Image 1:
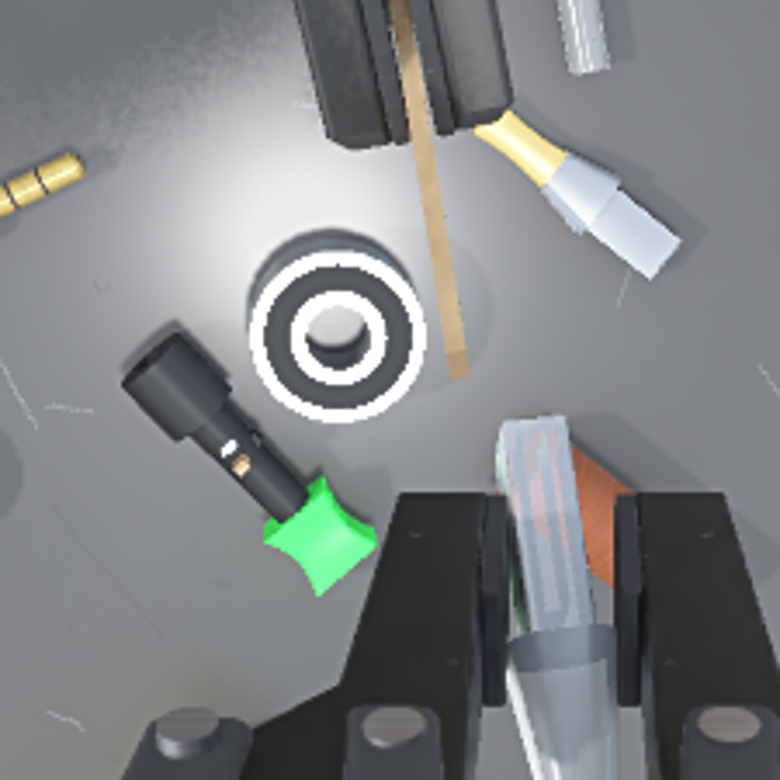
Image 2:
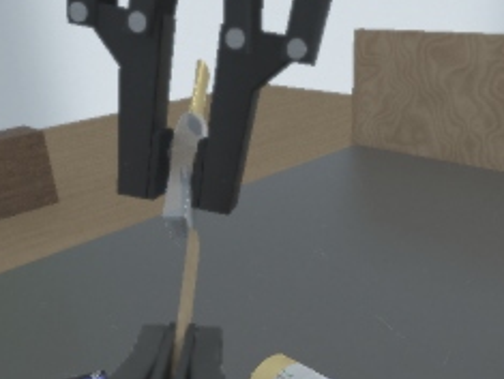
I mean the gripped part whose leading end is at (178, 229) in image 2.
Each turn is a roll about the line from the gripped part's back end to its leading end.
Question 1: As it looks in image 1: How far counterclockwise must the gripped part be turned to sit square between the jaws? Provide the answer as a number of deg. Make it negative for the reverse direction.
5
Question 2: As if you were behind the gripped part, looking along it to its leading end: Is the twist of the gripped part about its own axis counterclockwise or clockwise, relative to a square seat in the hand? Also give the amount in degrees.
Clockwise, 5°
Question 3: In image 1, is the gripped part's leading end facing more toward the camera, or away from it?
Away
